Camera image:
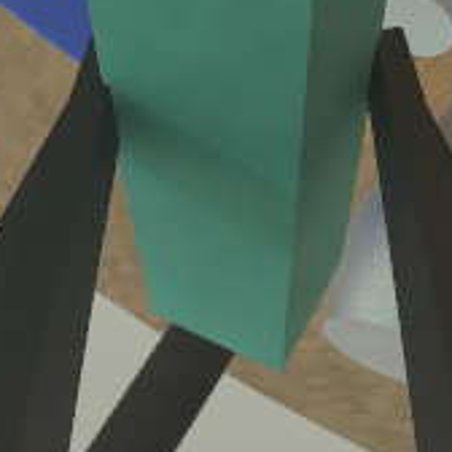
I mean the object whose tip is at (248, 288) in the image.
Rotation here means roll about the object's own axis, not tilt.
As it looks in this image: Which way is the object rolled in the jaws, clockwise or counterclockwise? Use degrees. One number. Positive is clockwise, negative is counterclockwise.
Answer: 26

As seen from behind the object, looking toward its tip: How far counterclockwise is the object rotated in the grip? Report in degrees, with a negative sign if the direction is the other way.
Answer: -26

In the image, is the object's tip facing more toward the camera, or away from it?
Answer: Away
